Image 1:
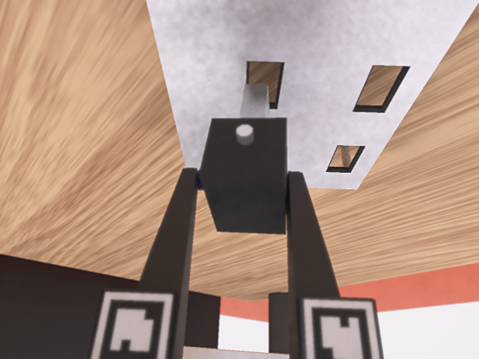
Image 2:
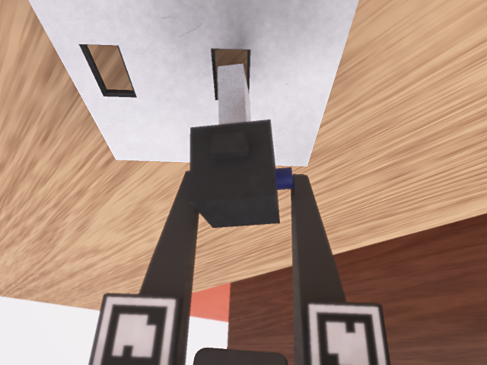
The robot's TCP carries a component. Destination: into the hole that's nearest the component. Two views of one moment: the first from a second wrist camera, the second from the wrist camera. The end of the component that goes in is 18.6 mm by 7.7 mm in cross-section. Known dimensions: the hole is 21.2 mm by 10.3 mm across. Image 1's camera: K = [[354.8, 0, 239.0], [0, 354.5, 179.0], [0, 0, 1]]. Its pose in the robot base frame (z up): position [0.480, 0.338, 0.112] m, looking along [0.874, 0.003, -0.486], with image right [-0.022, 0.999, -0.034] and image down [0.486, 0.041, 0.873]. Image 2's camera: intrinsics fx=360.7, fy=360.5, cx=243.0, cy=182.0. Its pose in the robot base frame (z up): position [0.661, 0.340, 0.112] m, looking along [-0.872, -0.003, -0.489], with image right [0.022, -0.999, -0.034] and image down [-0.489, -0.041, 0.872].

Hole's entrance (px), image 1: [263, 87]
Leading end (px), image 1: [258, 104]
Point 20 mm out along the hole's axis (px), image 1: [263, 133]
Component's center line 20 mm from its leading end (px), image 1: [253, 146]
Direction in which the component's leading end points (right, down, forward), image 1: [0.11, -0.78, 0.61]
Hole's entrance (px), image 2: [231, 77]
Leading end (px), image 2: [234, 82]
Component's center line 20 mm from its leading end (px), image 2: [237, 138]
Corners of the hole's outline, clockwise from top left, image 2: [214, 50], [247, 51], [246, 99], [217, 98]
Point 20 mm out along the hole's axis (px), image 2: [228, 124]
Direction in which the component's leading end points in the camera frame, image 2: [-0.04, -0.94, 0.35]
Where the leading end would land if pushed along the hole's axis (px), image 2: [235, 70]
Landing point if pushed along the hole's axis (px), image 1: [258, 92]
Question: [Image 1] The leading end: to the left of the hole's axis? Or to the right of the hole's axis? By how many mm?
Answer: 2 mm left
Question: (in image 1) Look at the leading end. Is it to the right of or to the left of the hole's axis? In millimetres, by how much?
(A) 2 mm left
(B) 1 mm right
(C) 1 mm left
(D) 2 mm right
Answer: A
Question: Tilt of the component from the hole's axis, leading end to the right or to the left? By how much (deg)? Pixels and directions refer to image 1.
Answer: 4.0° right
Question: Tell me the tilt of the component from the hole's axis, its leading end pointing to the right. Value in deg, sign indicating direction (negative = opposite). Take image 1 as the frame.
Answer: 4.0
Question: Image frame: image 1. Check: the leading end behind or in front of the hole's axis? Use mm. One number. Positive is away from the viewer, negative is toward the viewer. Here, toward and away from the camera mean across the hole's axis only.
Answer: 3
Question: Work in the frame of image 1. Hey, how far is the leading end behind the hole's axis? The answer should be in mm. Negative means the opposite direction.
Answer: 3
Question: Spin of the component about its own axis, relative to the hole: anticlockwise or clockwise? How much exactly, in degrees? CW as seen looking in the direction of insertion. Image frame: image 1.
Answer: 7.7° anticlockwise
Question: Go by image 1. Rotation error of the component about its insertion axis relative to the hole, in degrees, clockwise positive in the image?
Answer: -7.7
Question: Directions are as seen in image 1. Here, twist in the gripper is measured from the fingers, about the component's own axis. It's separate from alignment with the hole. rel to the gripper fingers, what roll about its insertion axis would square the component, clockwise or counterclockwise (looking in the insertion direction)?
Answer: clockwise
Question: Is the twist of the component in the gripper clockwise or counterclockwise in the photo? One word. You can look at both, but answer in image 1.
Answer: counterclockwise
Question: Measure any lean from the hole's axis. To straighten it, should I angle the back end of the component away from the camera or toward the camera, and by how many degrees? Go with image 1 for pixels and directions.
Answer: Away from the camera, 9.0 degrees
